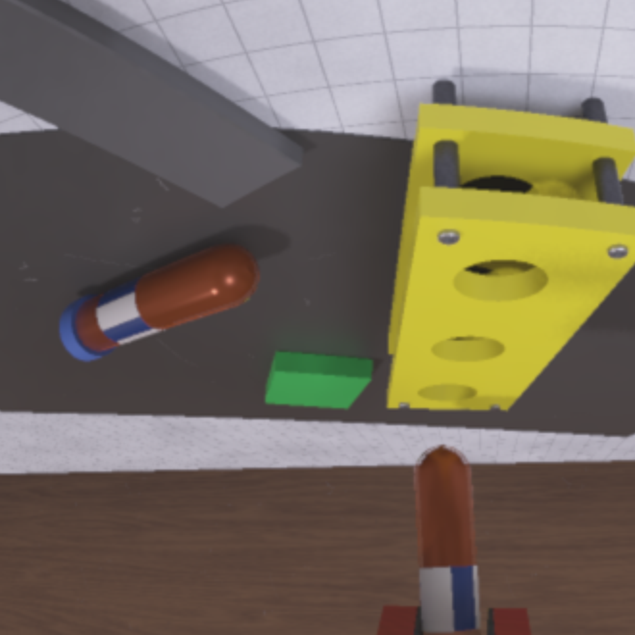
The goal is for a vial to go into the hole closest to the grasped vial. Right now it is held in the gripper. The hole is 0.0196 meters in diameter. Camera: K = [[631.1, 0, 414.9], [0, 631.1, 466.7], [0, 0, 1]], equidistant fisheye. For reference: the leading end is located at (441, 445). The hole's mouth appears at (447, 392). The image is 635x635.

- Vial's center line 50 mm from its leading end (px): (449, 595)
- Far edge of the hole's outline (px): (447, 401)
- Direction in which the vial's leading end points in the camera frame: [-0.05, -0.98, 0.17]
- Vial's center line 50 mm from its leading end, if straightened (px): (442, 596)
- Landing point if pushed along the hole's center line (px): (440, 401)
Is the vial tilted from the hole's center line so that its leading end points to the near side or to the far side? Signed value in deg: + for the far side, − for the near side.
0
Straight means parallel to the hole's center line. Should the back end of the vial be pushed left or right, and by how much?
Left, 3°
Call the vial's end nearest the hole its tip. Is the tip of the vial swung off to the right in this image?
No.
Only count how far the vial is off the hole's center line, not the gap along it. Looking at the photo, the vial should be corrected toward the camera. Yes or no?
Yes
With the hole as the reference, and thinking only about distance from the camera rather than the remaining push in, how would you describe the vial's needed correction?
Closer to the camera
